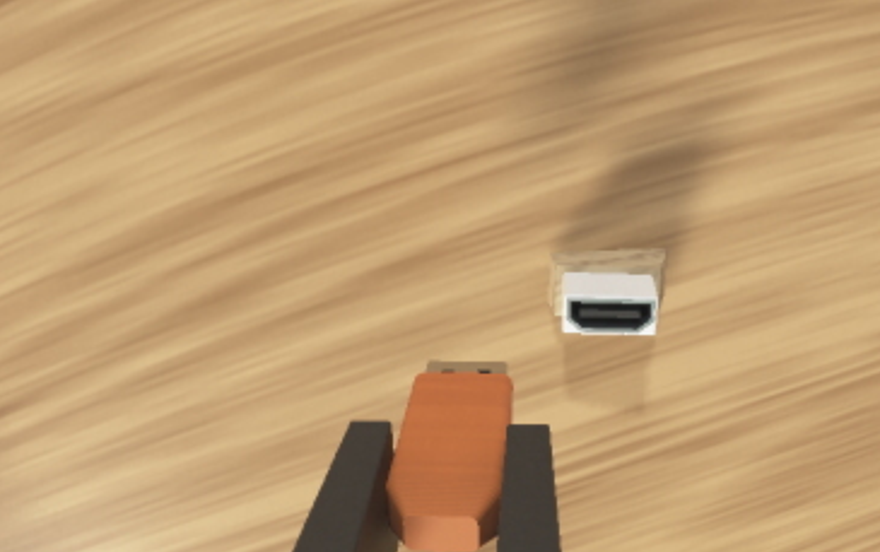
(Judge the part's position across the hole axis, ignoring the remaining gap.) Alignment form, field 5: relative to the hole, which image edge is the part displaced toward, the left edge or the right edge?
Left edge

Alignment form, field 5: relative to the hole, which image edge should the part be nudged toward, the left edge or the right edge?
Right edge

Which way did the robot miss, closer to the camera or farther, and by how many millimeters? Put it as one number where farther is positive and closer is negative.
+6.9 mm
